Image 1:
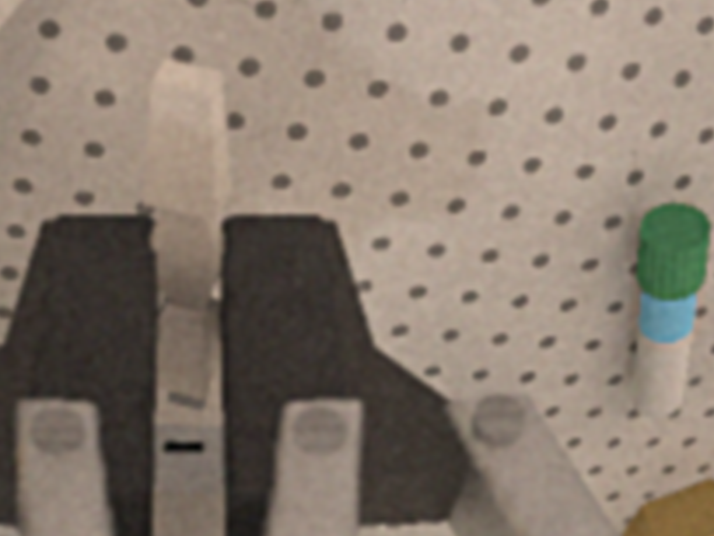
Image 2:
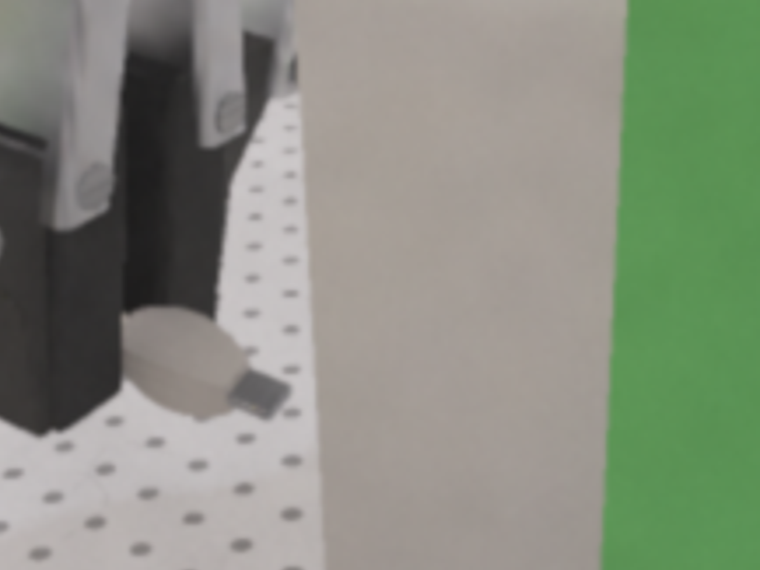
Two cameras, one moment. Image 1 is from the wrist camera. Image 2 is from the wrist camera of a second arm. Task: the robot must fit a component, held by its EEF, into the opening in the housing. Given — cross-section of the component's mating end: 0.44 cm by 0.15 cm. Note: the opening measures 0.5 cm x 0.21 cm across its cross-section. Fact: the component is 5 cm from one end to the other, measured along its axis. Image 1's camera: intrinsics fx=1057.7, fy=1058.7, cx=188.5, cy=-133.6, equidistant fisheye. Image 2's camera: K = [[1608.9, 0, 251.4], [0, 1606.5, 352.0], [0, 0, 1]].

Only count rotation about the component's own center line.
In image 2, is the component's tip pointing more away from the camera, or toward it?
Toward

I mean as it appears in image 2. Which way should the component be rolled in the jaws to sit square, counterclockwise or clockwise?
Clockwise
